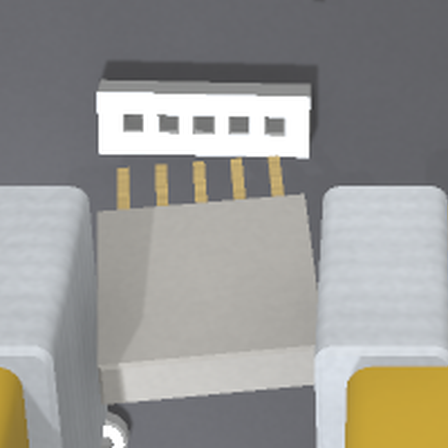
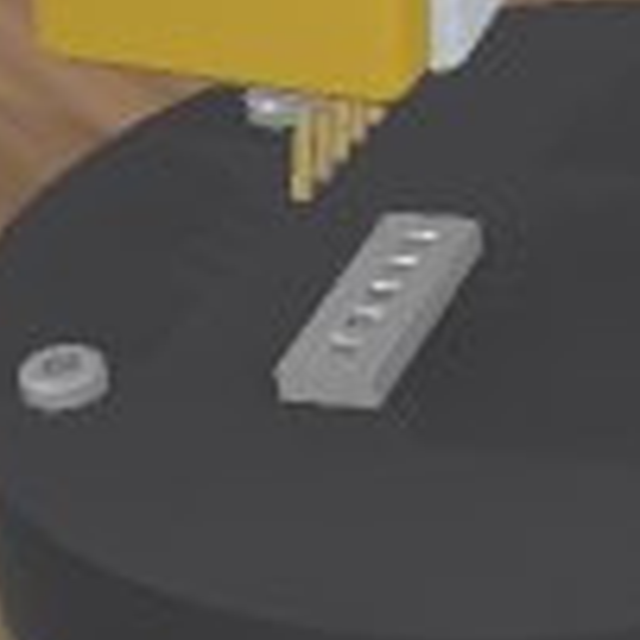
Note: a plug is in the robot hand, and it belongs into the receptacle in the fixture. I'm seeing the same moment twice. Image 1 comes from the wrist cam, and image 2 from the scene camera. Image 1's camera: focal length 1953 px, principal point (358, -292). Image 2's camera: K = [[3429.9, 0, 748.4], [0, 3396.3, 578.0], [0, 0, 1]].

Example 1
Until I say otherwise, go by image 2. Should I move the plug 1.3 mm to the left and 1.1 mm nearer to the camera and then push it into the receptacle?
Not yet. That move goes the wrong way. Tilt the plug's rear end 12 degrees to the left and 3 degrees nearer to the camera, pivoting on its tip. Shift the plug 1.3 mm to the right and 1.1 mm nearer to the camera. Then guide it straight in.
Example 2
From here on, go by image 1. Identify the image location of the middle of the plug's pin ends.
(198, 165)
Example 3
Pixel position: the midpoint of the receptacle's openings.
(203, 125)
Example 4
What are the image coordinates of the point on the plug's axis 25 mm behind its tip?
(212, 372)
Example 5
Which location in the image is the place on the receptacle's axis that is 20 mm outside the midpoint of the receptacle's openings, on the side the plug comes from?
(183, 243)
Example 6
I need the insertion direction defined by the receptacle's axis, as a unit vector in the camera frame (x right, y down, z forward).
[0.02, -0.32, 0.95]
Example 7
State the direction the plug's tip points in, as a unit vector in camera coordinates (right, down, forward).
[-0.12, -0.47, 0.87]
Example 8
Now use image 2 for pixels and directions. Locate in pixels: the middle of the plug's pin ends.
(339, 156)
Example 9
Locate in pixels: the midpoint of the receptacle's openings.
(380, 291)
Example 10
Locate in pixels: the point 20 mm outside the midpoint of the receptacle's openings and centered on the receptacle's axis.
(338, 24)
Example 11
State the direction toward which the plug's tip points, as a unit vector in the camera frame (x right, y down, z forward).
[-0.13, 0.85, 0.51]
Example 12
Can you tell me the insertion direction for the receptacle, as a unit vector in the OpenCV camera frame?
[0.07, 0.81, 0.58]
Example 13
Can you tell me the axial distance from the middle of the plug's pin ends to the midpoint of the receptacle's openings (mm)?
10.0 mm
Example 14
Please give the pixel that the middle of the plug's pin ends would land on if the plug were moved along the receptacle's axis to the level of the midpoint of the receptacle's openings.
(359, 286)
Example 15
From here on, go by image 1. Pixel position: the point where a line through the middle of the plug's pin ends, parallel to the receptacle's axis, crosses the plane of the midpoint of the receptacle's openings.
(208, 110)
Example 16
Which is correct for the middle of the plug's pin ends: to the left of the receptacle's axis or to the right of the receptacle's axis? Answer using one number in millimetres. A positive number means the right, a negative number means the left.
+0.2
